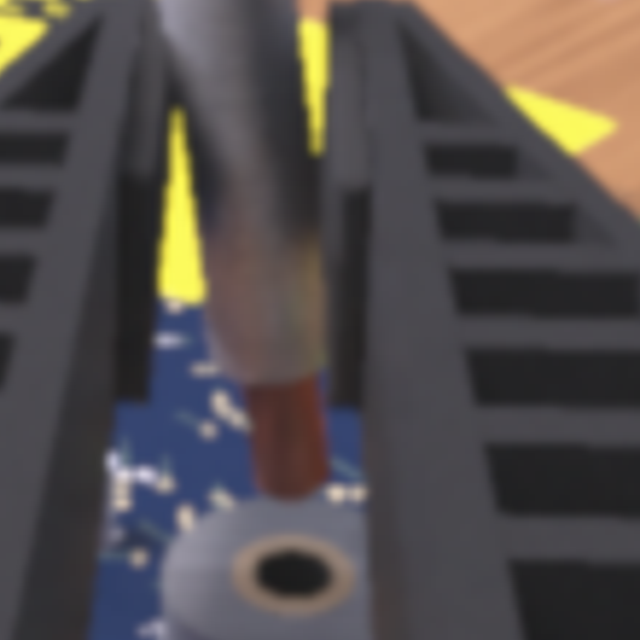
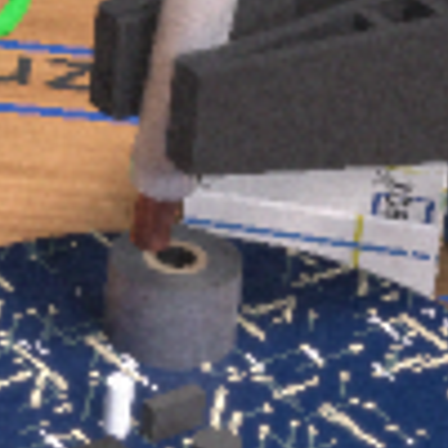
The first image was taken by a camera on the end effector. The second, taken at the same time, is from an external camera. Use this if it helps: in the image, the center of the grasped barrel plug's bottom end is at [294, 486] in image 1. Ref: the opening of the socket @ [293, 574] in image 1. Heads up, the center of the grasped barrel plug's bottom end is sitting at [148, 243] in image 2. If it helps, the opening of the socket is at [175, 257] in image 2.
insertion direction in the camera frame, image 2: [-0.03, 0.92, 0.40]
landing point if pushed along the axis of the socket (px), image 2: [146, 266]
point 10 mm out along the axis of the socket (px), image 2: [181, 192]
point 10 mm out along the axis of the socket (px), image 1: [298, 444]
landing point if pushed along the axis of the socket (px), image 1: [292, 530]
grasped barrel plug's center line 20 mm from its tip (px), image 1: [260, 229]
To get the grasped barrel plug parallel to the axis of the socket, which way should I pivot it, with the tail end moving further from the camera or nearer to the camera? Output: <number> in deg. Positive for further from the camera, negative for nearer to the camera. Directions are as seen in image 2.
+6.7
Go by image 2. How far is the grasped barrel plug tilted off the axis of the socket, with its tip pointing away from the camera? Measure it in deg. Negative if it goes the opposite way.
+6.7
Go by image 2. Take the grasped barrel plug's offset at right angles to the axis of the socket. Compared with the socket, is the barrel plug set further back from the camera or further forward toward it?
Further forward
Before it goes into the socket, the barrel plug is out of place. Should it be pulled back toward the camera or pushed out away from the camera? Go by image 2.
Pushed out
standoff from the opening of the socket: 3.5 mm
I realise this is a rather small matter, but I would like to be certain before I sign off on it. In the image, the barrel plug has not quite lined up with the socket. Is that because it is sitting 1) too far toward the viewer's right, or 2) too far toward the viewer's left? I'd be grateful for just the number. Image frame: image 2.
2
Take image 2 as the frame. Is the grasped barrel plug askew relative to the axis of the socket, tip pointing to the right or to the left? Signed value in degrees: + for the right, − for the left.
-5.5
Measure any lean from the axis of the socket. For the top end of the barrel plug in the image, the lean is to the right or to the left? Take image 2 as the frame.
right
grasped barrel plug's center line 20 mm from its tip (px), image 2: [173, 124]
